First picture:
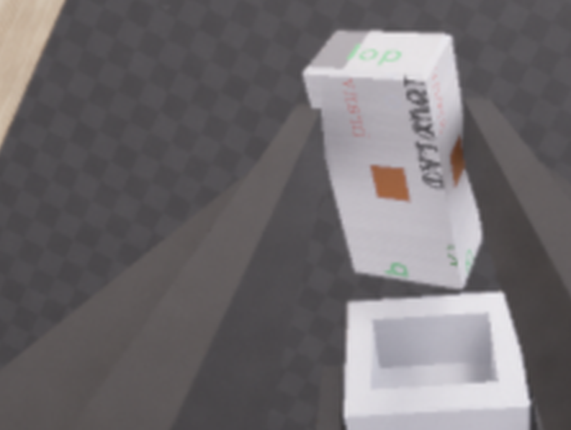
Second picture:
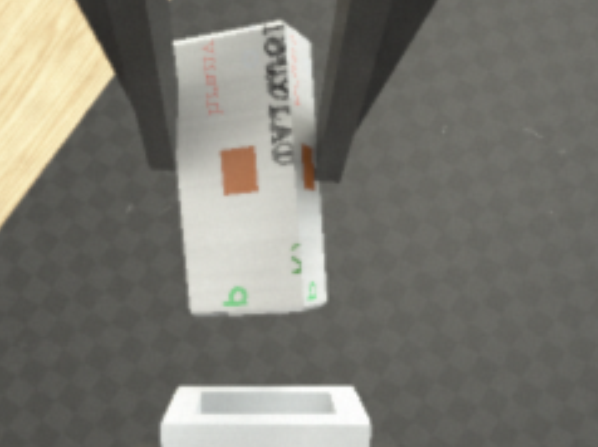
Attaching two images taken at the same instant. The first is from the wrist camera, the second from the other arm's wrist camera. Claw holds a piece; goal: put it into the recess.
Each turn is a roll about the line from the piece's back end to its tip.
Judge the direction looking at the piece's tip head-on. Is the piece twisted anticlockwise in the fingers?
yes
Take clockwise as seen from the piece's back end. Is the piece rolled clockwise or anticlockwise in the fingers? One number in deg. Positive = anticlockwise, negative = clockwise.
-21
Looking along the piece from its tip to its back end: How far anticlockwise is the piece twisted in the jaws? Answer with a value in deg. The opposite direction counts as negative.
21
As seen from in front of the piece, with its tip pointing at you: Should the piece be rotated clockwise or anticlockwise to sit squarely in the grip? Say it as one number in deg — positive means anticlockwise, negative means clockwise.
-21
